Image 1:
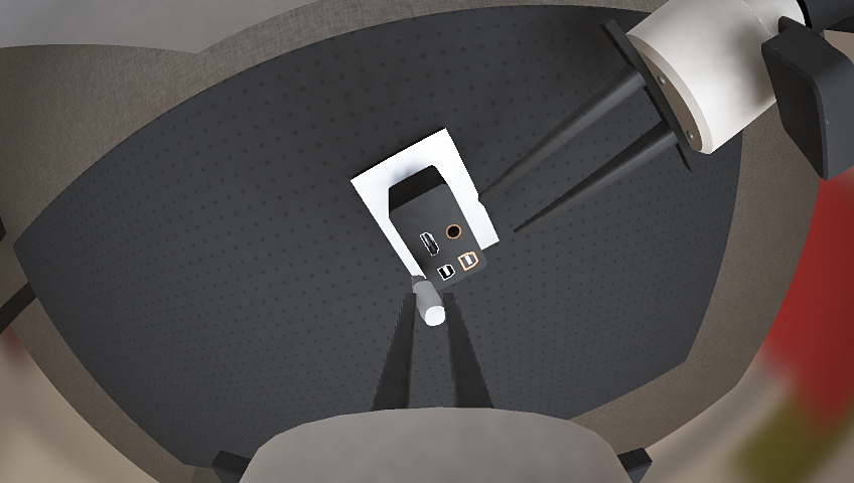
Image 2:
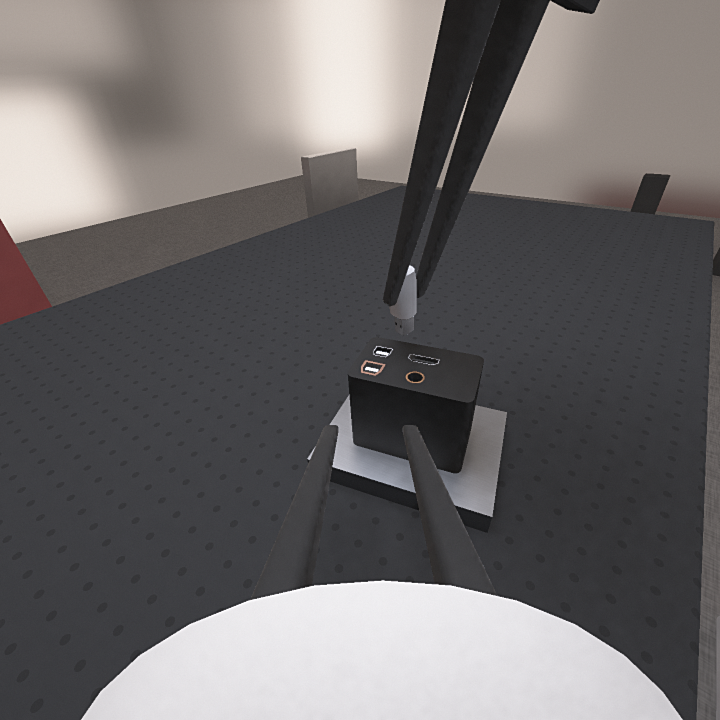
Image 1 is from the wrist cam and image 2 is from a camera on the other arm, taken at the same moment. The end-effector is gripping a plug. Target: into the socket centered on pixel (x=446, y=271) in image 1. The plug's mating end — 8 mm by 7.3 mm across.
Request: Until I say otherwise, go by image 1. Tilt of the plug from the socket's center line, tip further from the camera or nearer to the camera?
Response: further
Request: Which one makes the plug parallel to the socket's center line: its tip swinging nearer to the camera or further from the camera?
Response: nearer
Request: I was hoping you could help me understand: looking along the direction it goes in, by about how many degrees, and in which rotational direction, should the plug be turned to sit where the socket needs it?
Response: 28.2° counterclockwise
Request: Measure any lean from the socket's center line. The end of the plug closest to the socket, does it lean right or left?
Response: It leans left.
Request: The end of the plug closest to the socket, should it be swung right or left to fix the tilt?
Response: It should be swung right.
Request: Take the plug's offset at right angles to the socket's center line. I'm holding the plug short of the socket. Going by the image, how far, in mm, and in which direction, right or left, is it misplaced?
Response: 18.0 mm, left
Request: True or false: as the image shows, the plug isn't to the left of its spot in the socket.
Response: False
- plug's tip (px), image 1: [417, 280]
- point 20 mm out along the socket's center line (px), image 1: [453, 290]
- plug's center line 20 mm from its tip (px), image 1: [426, 298]
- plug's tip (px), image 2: [403, 330]
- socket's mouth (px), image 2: [382, 351]
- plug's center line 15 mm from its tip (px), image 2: [403, 307]
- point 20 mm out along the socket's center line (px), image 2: [381, 317]
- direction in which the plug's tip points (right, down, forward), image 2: [0.09, 0.71, 0.70]
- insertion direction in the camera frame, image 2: [0.03, 0.81, 0.59]
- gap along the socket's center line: 4.3 mm
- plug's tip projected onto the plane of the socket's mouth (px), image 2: [403, 337]
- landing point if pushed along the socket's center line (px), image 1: [417, 276]
